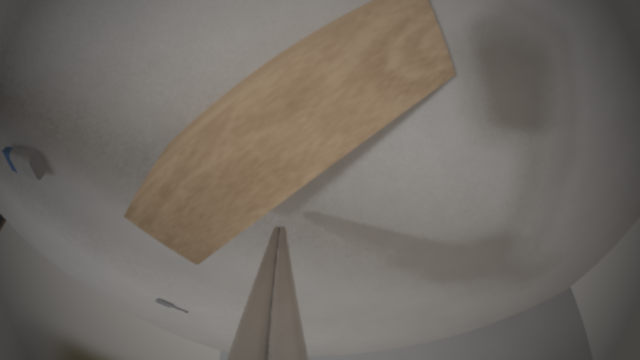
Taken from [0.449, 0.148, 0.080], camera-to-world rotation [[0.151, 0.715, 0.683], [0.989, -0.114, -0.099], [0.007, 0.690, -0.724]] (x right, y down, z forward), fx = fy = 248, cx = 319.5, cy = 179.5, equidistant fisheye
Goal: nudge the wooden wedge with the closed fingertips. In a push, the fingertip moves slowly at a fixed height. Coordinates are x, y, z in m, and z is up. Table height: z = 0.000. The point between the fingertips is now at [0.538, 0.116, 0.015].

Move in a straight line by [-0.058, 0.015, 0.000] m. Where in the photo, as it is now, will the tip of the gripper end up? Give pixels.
[280, 109]

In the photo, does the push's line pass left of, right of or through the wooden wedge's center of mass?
Right of it

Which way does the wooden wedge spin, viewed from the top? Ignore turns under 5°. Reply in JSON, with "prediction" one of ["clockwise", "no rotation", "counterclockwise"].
{"prediction": "counterclockwise"}

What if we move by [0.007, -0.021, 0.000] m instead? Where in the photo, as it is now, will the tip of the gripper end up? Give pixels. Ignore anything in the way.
[244, 240]

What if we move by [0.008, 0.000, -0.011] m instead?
[286, 220]

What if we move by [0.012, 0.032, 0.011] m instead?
[353, 256]
